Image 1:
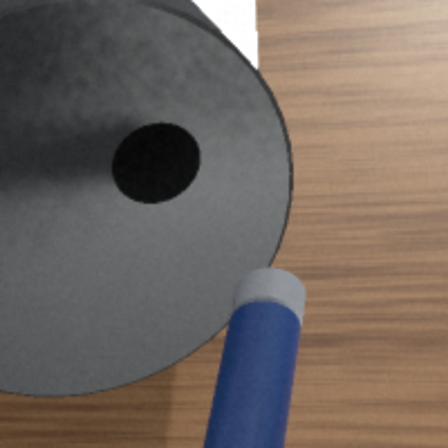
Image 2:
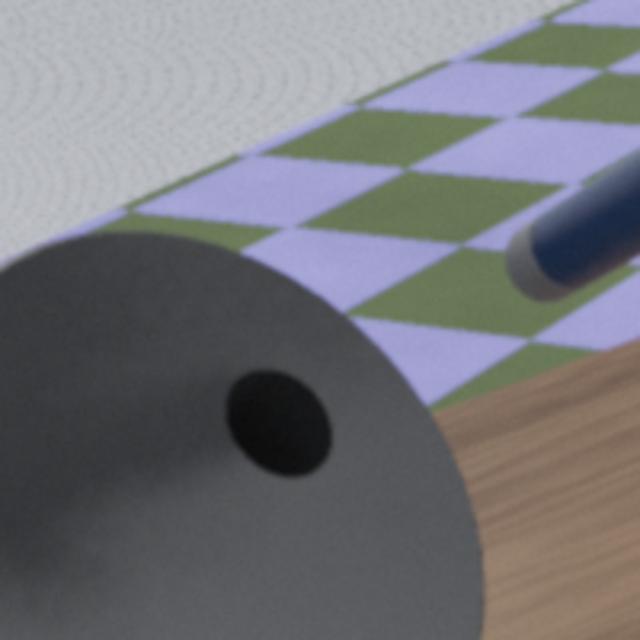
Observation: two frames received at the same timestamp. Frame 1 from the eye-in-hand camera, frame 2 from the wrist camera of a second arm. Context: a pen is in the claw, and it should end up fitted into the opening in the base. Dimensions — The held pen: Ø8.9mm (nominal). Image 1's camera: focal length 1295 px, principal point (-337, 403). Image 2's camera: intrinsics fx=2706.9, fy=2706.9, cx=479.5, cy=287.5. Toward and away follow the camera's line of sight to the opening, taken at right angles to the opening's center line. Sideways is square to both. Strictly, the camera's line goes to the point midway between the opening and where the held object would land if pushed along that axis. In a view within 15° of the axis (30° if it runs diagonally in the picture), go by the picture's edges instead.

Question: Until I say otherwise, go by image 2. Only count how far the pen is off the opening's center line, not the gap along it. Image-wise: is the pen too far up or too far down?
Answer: Too far down

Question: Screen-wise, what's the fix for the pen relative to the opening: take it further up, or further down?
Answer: Take it further up on the screen.

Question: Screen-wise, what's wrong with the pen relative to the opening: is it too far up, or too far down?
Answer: It's too far down on the screen.

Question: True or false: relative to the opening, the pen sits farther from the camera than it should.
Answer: True

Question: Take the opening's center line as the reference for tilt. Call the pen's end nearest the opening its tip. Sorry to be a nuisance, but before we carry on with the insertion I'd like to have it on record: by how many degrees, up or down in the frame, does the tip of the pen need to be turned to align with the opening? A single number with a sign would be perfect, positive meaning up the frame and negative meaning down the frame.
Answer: -4°

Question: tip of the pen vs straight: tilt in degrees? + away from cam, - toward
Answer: +21°

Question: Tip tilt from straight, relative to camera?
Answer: 21° away from the camera.

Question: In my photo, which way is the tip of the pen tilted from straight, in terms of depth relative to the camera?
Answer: Away from the camera
